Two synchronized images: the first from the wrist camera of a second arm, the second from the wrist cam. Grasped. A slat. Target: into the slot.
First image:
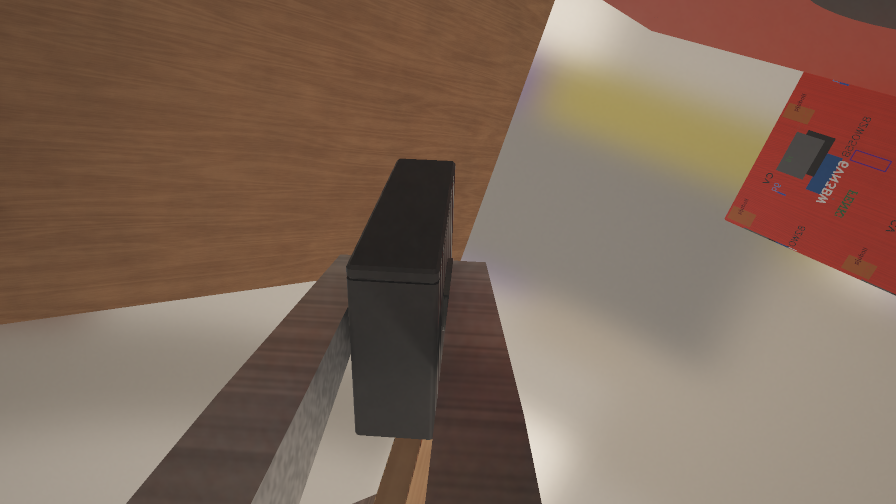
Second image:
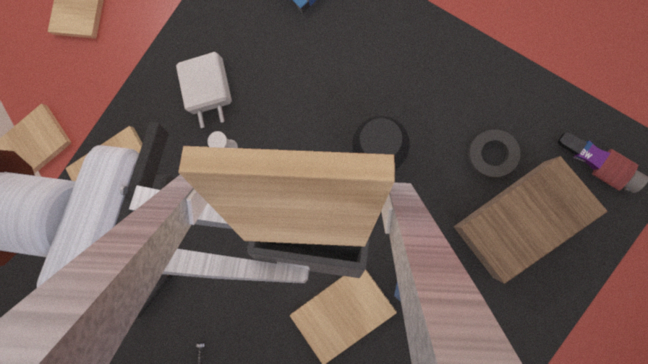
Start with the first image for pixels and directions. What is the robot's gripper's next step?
Turn the slat 6 degrees clockwise, as seen from its back end. Then push it straight in.
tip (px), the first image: (410, 431)
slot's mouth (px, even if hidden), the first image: (412, 344)
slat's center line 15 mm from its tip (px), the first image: (410, 477)
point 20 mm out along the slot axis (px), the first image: (412, 415)
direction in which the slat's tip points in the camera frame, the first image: [0.03, -0.90, -0.44]
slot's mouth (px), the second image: (308, 246)
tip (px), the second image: (304, 235)
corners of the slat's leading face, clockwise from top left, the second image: (246, 224), (365, 230), (364, 246), (244, 240)
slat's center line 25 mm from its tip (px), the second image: (300, 219)
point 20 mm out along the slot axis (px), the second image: (305, 237)
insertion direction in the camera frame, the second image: [0.01, 0.34, 0.94]
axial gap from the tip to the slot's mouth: 25 mm
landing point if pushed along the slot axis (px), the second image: (307, 247)
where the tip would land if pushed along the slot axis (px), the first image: (410, 343)
